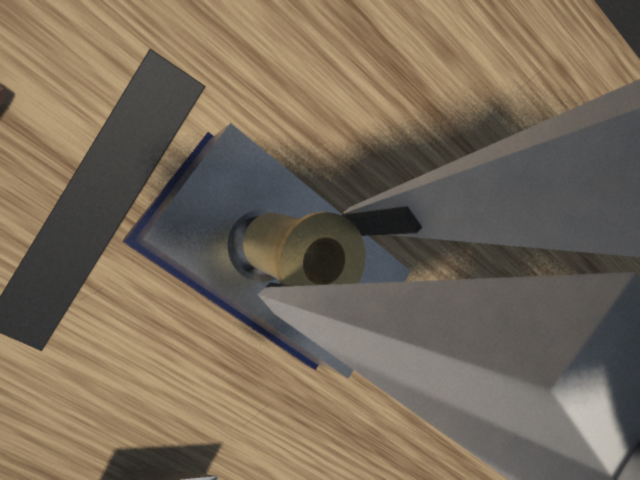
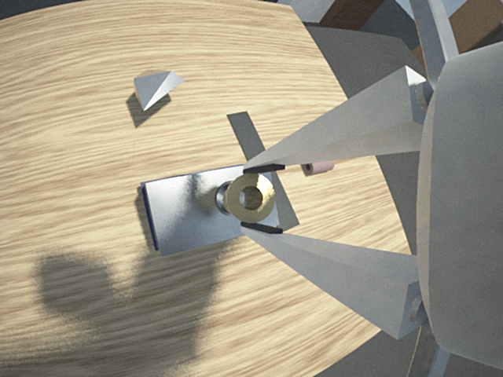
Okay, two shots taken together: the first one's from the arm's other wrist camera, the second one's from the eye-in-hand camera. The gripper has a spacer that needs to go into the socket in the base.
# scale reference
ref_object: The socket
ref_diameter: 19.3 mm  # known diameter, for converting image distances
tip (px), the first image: [271, 242]
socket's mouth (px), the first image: [262, 245]
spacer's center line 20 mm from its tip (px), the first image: [300, 252]
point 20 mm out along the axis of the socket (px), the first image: [285, 245]
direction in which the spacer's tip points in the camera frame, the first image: [-0.48, -0.14, 0.86]
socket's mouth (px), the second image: [232, 198]
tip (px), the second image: [237, 199]
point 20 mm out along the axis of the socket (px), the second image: [244, 199]
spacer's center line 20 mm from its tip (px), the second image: [245, 198]
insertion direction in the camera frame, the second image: [-0.42, 0.02, 0.91]
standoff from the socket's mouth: 7.7 mm
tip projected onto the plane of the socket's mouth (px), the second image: [232, 199]
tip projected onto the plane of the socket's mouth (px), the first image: [263, 242]
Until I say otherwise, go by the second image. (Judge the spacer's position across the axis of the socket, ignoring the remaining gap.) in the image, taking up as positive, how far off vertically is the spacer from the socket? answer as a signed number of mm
-0.7 mm
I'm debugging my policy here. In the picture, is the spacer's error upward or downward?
Downward
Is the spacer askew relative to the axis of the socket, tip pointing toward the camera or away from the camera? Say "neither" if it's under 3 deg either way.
away
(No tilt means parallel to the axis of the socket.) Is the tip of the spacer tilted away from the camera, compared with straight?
Yes
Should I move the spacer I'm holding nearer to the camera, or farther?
I should move it nearer.
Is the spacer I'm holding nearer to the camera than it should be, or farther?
It's farther than it should be.
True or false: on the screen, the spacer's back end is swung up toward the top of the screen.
True
